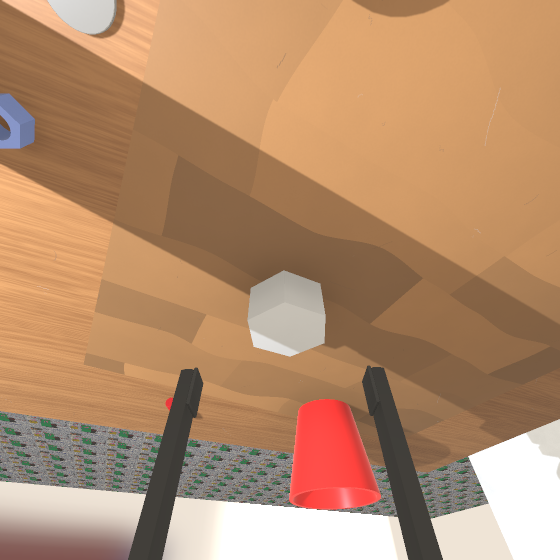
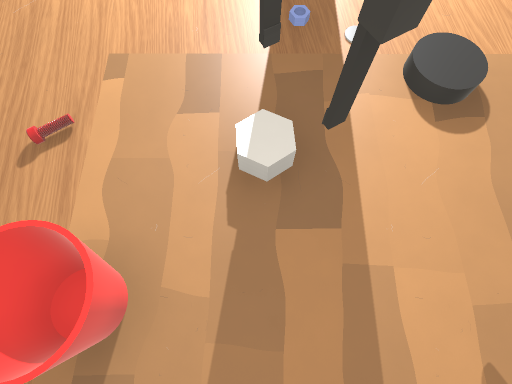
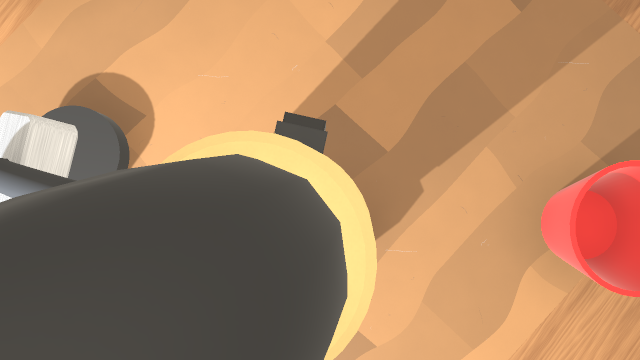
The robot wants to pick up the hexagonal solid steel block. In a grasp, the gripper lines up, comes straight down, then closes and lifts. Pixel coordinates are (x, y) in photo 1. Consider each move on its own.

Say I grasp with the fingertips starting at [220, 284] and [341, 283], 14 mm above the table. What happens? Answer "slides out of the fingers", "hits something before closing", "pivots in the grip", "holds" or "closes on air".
slides out of the fingers

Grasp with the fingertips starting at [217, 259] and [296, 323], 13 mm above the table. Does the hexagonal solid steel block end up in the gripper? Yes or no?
No

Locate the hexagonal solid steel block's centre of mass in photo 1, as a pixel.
[287, 315]

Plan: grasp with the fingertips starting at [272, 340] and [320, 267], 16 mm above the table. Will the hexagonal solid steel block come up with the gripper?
Yes.

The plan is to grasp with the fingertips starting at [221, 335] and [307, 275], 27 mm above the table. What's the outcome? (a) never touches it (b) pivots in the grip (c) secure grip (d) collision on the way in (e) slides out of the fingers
e

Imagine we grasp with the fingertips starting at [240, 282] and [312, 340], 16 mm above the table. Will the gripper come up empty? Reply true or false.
false

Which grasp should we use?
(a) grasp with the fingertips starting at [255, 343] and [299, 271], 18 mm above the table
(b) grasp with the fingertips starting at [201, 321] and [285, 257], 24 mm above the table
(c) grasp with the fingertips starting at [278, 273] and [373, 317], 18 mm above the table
(a)

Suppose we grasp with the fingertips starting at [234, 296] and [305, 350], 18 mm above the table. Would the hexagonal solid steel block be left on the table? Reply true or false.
false

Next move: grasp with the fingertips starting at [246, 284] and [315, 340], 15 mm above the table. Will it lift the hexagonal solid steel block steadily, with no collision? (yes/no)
yes

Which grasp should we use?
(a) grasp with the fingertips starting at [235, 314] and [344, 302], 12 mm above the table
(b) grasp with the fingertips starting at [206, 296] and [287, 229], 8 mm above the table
(a)
